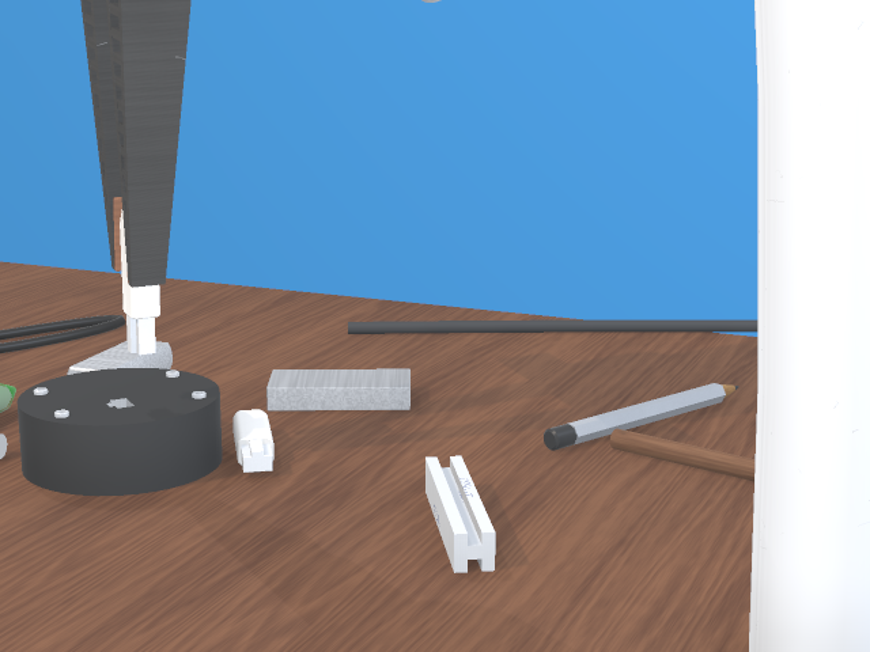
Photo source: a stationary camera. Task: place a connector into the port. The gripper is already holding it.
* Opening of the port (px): (121, 403)
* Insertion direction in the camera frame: [0.00, 0.97, 0.25]
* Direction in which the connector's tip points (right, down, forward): [-0.01, 0.96, 0.28]
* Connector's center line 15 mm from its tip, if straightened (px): (141, 313)
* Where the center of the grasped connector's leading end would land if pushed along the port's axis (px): (145, 403)
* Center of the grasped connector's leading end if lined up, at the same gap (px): (119, 350)
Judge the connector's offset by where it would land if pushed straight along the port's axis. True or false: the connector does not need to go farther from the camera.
False
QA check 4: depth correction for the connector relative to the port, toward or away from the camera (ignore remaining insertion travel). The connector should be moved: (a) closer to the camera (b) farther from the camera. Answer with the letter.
b
